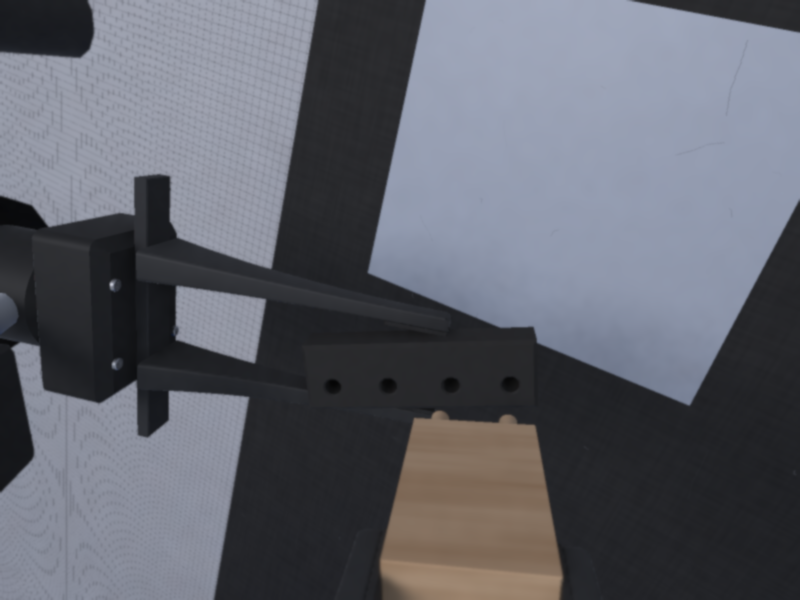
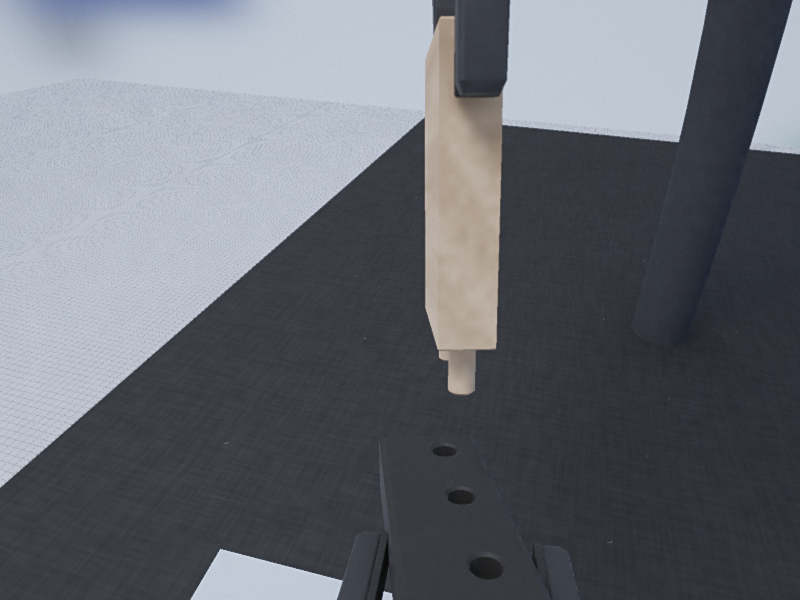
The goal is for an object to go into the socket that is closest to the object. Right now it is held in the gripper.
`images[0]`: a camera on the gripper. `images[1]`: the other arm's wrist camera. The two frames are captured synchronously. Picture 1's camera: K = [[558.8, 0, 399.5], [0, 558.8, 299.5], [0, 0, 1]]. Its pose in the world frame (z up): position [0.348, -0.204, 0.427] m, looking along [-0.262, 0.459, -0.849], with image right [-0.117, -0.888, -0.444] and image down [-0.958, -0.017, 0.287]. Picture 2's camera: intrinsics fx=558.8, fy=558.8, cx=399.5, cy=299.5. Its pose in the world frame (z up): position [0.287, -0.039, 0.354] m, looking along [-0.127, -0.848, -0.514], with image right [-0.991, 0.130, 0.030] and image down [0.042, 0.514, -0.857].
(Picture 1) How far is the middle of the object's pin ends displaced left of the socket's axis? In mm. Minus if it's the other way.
2.1
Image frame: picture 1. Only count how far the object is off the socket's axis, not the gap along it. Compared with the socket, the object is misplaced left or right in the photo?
Left
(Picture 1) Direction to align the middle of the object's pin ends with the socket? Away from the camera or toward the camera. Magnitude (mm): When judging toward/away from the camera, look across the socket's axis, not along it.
Toward, 0.3 mm
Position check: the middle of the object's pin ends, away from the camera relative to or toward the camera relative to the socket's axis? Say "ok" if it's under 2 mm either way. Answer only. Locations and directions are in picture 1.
ok
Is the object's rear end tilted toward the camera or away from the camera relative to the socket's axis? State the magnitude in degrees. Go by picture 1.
0°
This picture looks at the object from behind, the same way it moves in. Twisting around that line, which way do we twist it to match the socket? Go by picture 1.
Counterclockwise.
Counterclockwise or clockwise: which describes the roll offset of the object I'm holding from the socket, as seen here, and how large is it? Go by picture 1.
Clockwise, 4°.
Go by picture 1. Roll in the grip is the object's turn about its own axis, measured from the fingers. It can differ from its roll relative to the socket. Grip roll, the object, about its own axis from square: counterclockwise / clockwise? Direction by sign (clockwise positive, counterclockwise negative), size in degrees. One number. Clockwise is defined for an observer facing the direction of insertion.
0
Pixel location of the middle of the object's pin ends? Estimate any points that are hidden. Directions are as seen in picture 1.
(473, 419)
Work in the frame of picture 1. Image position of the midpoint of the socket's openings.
(480, 385)
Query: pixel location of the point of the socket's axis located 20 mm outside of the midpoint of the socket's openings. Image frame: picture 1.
(480, 410)
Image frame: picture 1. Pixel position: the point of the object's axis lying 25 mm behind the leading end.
(472, 461)
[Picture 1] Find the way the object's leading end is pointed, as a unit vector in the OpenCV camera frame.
[0.14, -0.28, 0.95]
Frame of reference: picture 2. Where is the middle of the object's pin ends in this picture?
(455, 373)
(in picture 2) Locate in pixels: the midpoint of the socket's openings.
(452, 470)
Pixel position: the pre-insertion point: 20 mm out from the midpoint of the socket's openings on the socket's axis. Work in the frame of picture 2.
(452, 396)
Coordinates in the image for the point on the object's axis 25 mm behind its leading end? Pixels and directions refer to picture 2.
(456, 270)
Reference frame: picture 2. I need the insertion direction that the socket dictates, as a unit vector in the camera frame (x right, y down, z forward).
[0.01, 0.98, 0.22]
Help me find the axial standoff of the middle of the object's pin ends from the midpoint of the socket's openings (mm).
26.5 mm
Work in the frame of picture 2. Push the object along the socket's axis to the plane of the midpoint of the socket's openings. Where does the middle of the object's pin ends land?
(454, 474)
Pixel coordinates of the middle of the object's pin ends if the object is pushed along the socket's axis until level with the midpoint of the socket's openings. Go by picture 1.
(474, 386)
